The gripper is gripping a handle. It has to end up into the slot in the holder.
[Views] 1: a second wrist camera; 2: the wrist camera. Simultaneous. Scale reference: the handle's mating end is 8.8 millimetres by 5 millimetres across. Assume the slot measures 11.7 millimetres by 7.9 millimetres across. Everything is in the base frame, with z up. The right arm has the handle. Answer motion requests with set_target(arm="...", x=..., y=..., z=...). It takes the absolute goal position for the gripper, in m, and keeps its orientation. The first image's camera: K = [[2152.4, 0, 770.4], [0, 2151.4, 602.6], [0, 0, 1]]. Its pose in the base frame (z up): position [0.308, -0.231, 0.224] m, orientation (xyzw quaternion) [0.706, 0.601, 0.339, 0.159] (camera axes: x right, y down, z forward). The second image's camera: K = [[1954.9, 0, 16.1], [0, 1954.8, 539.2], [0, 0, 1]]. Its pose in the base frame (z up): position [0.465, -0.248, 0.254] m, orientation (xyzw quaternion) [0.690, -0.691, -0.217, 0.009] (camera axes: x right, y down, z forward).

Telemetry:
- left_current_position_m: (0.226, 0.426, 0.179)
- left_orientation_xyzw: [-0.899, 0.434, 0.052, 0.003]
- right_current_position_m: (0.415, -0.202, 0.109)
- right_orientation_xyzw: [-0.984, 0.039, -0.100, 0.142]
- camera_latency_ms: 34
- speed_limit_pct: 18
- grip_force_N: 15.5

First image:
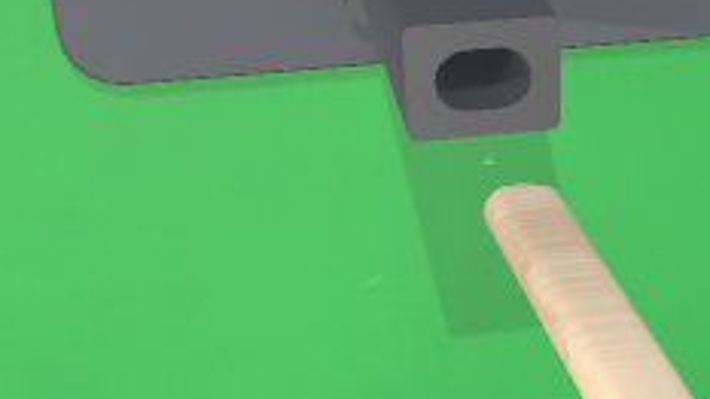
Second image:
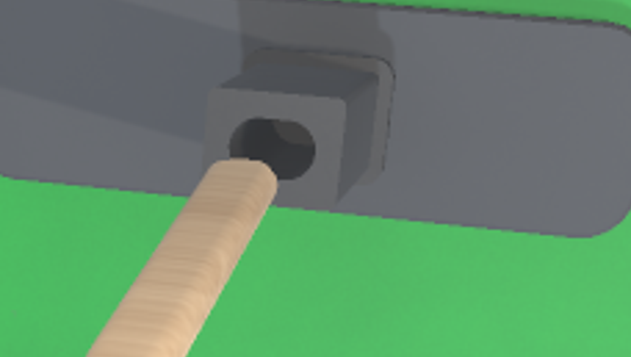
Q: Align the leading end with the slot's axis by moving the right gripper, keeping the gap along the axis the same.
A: set_target(arm="right", x=0.414, y=-0.200, z=0.109)
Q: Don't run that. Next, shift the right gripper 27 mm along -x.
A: set_target(arm="right", x=0.388, y=-0.202, z=0.109)
